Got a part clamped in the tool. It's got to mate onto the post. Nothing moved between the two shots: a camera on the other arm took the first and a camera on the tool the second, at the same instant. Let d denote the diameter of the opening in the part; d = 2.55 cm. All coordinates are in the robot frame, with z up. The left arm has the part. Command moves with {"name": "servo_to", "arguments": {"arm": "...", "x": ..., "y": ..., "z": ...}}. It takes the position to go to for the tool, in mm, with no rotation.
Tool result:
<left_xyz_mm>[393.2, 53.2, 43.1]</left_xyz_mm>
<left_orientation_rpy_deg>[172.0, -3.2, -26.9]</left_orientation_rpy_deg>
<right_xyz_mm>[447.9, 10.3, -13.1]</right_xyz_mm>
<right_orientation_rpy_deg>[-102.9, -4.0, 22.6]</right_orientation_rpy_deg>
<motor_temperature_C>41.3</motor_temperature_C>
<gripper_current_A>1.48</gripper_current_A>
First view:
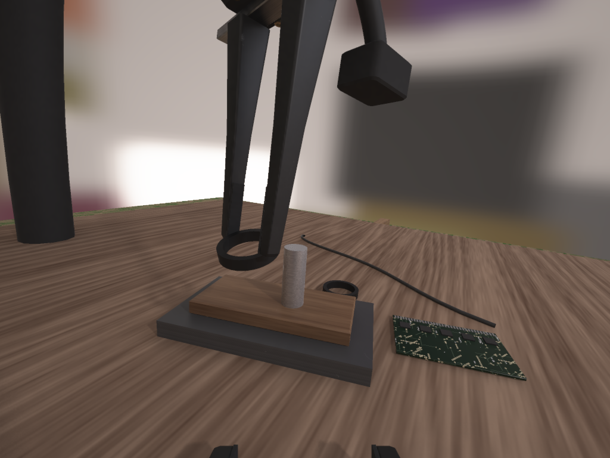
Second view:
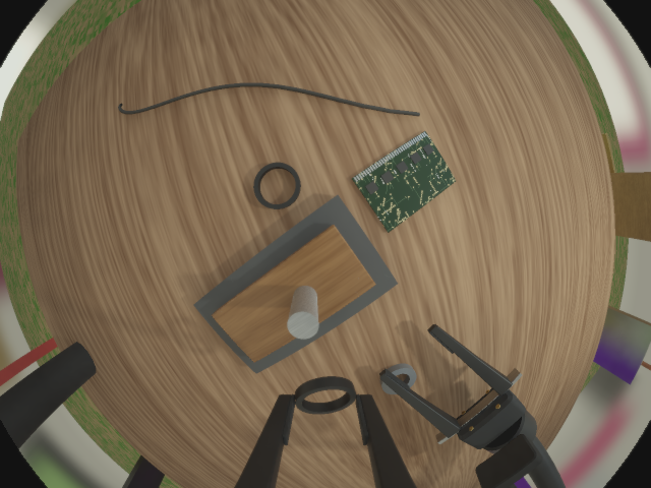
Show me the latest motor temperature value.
41.3 C
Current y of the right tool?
10.3 mm
